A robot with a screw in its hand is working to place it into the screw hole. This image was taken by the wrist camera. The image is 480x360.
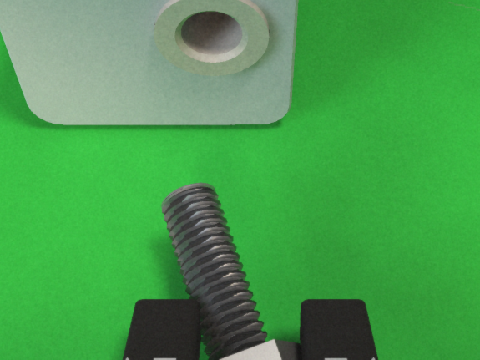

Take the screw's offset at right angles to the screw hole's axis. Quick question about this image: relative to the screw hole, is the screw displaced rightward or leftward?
It's displaced leftward.
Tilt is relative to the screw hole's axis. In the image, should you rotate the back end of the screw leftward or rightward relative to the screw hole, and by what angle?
Leftward, 20°
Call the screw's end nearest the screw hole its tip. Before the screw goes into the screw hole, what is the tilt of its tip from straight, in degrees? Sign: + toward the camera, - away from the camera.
+5°
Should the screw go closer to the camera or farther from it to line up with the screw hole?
Closer
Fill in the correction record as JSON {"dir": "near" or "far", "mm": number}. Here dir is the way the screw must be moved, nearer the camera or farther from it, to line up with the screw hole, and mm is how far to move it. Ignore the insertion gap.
{"dir": "near", "mm": 13.5}
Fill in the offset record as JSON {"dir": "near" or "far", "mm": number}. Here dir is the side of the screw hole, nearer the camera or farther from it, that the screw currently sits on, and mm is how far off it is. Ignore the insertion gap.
{"dir": "far", "mm": 13.5}
